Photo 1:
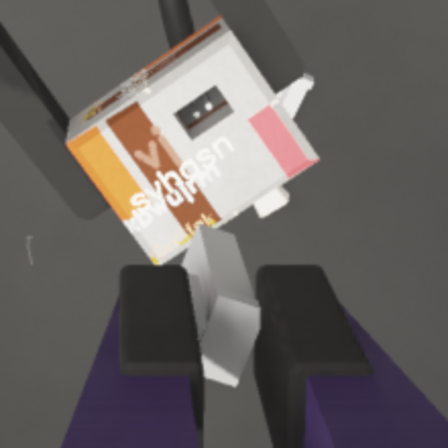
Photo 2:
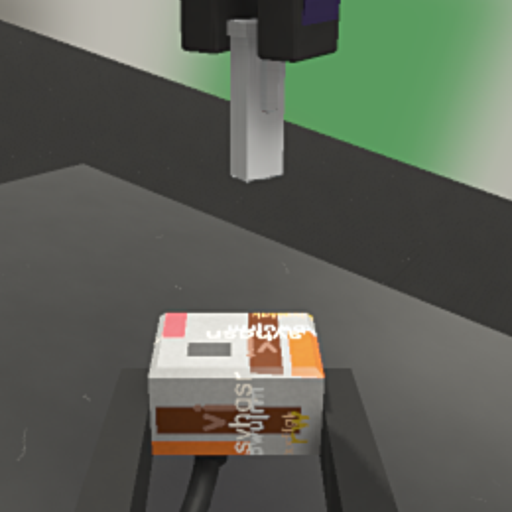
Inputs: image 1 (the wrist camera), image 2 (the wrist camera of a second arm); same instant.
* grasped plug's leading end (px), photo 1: [205, 254]
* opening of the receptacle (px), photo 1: [203, 112]
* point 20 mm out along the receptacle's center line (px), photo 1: [216, 149]
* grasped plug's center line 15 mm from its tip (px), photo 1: [218, 307]
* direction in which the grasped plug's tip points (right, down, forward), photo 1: [-0.02, -0.23, 0.97]
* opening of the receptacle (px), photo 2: [209, 349]
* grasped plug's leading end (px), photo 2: [256, 176]
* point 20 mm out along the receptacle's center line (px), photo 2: [207, 235]
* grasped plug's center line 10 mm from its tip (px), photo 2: [257, 112]
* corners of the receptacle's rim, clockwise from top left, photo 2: [187, 342], [231, 342], [231, 356], [186, 356]
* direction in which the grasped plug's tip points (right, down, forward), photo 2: [0.00, 0.90, 0.43]
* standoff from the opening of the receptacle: 26.9 mm
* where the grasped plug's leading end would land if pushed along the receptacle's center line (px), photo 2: [254, 328]
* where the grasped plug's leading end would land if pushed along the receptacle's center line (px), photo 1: [190, 188]
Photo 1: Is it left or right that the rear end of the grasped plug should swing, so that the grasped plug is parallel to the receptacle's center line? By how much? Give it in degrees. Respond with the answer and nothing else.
0°
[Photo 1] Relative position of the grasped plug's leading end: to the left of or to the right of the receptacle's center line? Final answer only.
left
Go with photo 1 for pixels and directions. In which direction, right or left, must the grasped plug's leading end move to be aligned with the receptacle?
right
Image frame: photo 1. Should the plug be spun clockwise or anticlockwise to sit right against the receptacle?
clockwise
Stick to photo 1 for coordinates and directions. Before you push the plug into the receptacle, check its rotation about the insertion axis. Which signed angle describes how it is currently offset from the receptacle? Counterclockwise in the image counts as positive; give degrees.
+36°
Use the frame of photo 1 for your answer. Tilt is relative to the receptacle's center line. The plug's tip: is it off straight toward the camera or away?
Toward, by 2°.
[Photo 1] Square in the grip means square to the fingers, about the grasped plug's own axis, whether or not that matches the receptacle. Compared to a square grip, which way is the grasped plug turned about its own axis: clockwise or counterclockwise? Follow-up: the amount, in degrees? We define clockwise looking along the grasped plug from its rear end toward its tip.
19° clockwise
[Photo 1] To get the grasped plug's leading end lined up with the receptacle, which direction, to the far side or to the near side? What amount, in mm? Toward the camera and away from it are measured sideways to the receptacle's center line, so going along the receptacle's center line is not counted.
10.0 mm to the near side
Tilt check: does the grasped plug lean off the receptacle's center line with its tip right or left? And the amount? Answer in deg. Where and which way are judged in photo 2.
0°
